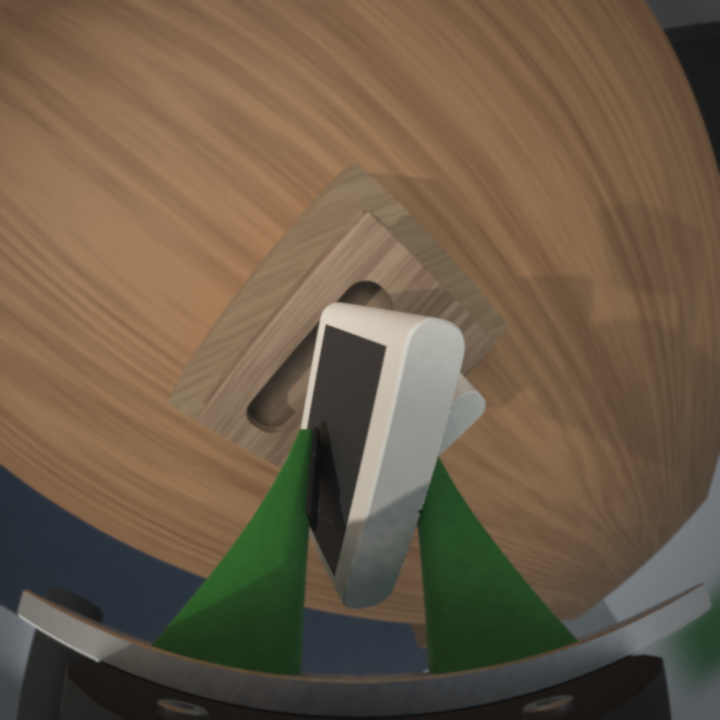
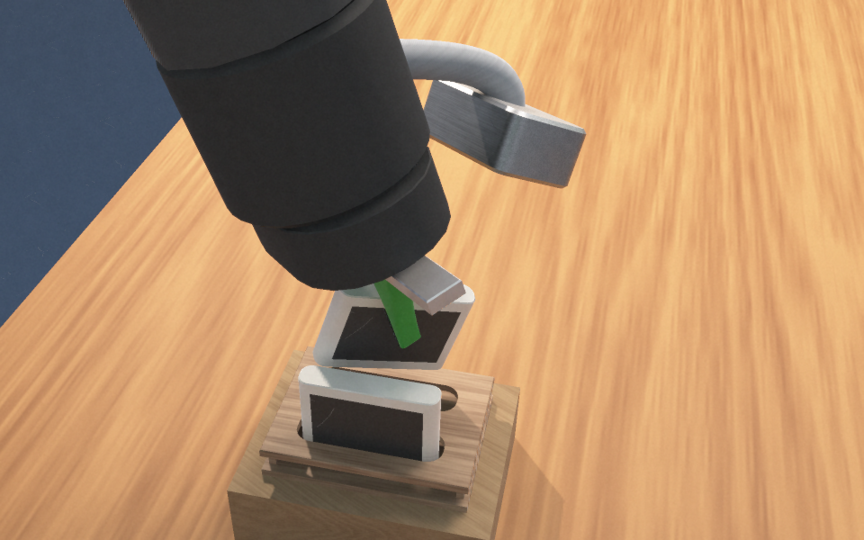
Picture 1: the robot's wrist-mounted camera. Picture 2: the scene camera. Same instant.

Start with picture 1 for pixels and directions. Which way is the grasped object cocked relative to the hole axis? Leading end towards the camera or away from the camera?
away
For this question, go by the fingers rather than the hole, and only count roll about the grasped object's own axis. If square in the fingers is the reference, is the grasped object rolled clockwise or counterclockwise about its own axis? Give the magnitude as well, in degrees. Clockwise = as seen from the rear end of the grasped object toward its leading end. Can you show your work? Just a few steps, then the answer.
Across its leading end, its midline runs from (308,500) to (344,305)
Square in the fingers, that would run from (329,498) to (320,303)
So it's rolled about 13° clockwise
Answer: 13° clockwise
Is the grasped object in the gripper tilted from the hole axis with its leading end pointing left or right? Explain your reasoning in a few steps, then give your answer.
Leading end at (324,411)
30 mm back along its center line: (374,466)
If it were straight, that would be at (343,501)
The difference has a component of 37.0 px right
At about 5.52 px/mm, that's 37.0 / 5.52 = 6.7 mm
Its rear end leans asin(6.7 / 30) = 13° that way, so its leading end points left
Answer: left
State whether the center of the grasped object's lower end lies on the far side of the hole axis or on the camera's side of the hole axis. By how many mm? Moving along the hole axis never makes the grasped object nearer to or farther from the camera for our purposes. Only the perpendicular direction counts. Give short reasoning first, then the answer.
Picture 1: leading end at (324,411), hole at (314,363)
Picture 2: leading end at (378,358), hole at (387,388)
Let g be the gap along the axis, d the offset away from picture 1's camera, and s the offset to the right in picture 1
s ≈ 0.0 mm
In picture 1 it looks 12.2 mm out along the axis: 0.45 g + 0.89 d = 12.2
In picture 2 it looks 11.9 mm out along the axis: 0.71 g - 0.41 d - 0.58 s = 11.9
Solving: g = 19.1 mm, d = 4.1 mm
Answer: 4.1 mm to the far side
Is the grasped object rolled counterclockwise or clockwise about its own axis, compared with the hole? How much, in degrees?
27° counterclockwise
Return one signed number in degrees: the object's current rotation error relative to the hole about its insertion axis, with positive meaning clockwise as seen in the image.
-27
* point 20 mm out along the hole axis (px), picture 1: (321,400)
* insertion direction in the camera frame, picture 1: [-0.20, -0.44, 0.88]
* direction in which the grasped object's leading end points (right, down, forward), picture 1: [-0.39, -0.20, 0.90]
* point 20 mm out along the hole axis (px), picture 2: (387,353)
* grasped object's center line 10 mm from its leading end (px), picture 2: (386,342)
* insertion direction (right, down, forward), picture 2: [-0.02, 0.79, 0.62]
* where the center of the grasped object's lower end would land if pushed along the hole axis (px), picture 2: (379,392)
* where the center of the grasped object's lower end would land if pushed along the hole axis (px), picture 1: (317,375)
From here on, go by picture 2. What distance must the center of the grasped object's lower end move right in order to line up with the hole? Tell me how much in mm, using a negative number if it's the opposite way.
3.3
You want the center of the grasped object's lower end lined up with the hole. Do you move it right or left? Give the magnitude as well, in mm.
3.3 mm right
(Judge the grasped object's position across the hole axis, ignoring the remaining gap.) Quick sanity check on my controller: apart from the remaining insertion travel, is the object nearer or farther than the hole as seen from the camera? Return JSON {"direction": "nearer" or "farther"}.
{"direction": "nearer"}
